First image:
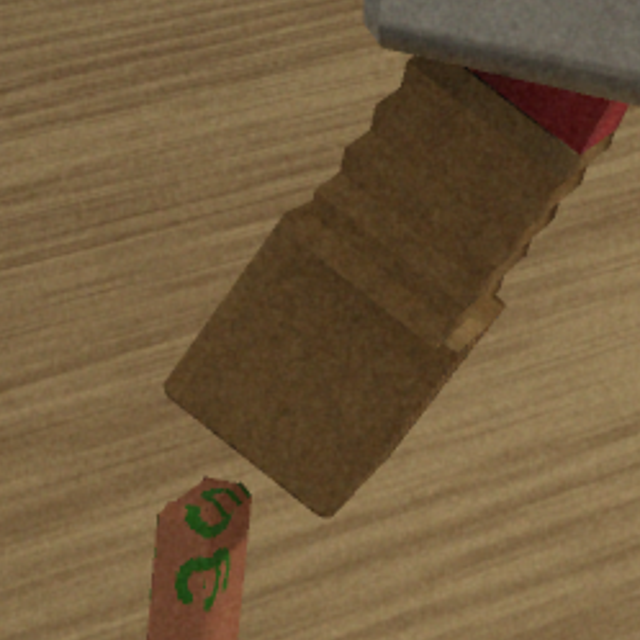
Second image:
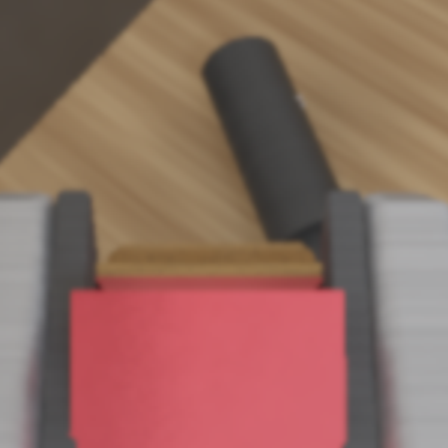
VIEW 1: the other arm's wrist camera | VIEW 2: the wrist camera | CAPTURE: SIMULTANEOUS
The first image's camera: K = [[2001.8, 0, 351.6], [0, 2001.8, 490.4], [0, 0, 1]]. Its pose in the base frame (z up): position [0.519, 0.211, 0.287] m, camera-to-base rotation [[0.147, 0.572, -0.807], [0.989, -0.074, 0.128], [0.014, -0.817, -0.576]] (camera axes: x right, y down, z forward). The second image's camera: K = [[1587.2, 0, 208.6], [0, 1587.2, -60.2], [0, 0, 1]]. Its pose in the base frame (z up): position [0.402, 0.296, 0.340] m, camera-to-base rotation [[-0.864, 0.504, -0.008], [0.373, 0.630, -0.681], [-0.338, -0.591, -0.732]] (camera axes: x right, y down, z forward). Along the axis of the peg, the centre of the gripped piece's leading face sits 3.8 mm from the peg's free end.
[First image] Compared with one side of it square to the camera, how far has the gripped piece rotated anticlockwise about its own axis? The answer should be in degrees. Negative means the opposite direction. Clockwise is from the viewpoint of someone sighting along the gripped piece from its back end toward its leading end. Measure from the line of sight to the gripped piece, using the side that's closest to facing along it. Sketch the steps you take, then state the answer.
Across its leading end, its midline runs from x=200, y=362 to x=359, y=488
Square to the camera, that would run from x=198, y=364 to x=361, y=486
So it's rolled about 5° clockwise
=> -5
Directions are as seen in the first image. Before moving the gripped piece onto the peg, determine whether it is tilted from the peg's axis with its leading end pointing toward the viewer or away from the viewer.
Away
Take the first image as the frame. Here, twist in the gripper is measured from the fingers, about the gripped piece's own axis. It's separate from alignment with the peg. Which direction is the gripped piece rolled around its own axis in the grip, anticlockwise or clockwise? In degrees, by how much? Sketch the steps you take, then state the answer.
Across its leading end, its midline runs from x=200, y=362 to x=359, y=488
Square in the fingers, that would run from x=200, y=362 to x=359, y=488
So it's rolled about 0°
=> 0°
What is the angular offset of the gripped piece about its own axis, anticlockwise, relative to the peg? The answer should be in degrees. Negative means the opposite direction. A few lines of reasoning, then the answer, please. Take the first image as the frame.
Across its leading end, its midline runs from x=200, y=362 to x=359, y=488
Matched to the peg, that would run from x=201, y=361 to x=359, y=489
So it's rolled about 1° anticlockwise
=> +1
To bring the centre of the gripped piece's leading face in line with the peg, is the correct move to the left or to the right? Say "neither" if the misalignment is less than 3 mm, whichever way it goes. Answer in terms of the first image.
Left
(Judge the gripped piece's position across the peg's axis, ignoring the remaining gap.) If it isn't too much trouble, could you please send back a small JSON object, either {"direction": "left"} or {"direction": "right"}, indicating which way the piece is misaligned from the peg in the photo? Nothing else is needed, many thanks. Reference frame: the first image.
{"direction": "right"}
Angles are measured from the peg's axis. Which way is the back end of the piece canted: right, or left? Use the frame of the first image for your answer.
It's canted right.
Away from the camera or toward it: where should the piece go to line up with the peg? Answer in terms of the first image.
Toward it
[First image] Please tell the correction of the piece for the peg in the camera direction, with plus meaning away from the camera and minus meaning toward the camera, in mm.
-2.9 mm
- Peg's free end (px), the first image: x=207, y=492
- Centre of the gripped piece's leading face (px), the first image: x=280, y=425
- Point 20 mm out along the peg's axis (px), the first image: x=237, y=159
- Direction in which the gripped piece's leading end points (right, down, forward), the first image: [-0.57, 0.74, 0.35]
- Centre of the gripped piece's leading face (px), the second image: x=212, y=315
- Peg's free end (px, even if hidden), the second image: x=169, y=302
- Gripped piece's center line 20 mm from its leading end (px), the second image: x=210, y=338
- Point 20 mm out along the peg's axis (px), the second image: x=164, y=191
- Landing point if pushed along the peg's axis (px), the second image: x=212, y=334
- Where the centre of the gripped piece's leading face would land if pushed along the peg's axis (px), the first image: x=274, y=485
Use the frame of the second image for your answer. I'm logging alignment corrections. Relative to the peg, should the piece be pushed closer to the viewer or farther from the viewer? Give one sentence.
It should be pushed farther from the viewer.
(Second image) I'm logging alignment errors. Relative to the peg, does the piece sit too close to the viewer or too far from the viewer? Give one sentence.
It sits too close to the viewer.
